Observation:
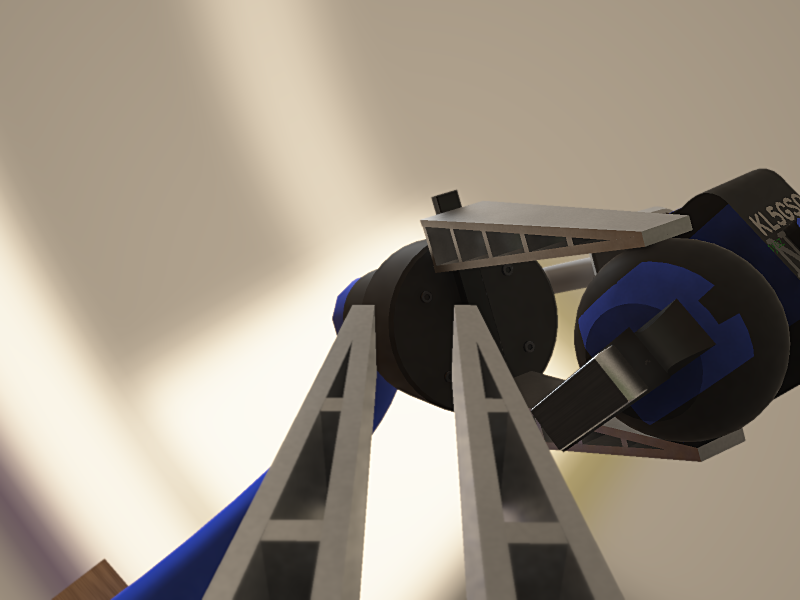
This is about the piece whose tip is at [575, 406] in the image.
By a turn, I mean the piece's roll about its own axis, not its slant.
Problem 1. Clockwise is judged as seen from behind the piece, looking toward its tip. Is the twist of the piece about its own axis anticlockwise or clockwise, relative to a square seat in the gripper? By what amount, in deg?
clockwise, 29°
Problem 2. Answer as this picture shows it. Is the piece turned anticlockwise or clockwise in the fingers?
anticlockwise
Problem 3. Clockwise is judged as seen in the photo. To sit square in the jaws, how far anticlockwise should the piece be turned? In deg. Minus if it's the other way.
-29
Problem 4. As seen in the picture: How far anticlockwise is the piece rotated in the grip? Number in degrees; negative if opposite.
29
